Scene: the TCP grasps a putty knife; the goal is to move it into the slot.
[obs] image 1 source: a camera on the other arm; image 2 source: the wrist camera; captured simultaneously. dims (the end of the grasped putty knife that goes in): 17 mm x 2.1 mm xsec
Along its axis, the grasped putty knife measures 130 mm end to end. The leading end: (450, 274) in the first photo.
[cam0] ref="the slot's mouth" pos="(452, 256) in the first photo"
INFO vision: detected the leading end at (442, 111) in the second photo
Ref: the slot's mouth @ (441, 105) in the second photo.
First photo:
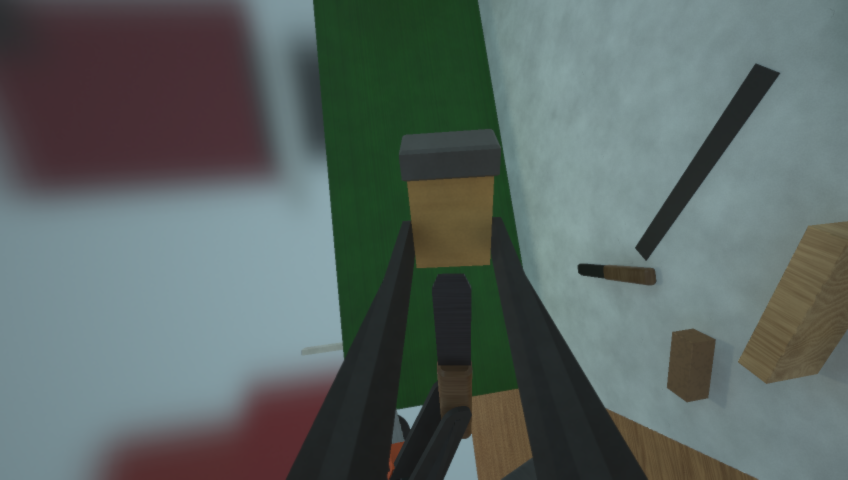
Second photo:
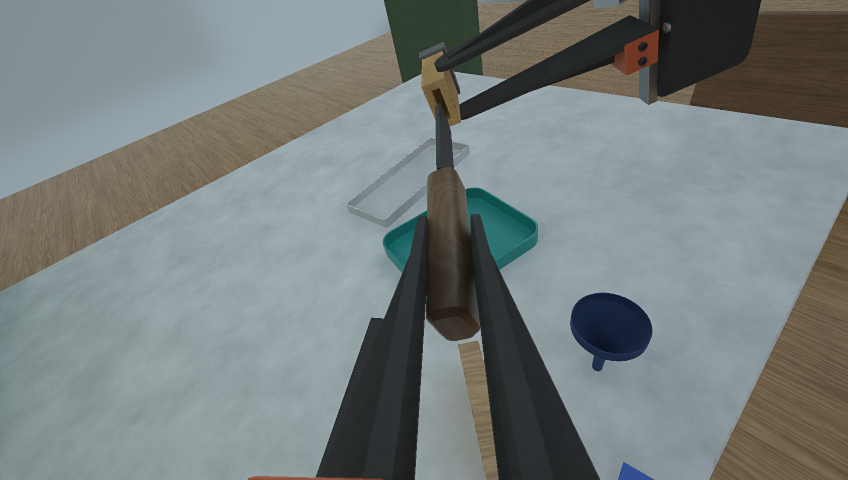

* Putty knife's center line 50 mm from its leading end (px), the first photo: (453, 349)
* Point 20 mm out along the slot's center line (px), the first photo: (453, 292)
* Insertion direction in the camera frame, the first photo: [-0.08, -0.81, -0.58]
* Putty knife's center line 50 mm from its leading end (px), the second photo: (445, 166)
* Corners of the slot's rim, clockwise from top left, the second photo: (431, 91), (439, 88), (451, 118), (444, 121)
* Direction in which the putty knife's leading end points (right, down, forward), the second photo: [0.02, -0.74, 0.67]
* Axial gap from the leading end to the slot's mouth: 9 mm
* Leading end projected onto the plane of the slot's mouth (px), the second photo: (442, 104)
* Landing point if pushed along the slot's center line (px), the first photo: (450, 257)

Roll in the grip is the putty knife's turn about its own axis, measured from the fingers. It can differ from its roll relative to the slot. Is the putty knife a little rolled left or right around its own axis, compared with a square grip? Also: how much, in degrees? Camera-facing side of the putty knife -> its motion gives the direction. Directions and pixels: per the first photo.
Left, 21°

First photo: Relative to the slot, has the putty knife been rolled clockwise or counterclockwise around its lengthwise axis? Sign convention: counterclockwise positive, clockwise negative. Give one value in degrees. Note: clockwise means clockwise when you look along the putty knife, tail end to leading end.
2

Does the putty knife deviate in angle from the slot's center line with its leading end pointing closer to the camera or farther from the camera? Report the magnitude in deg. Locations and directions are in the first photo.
0°
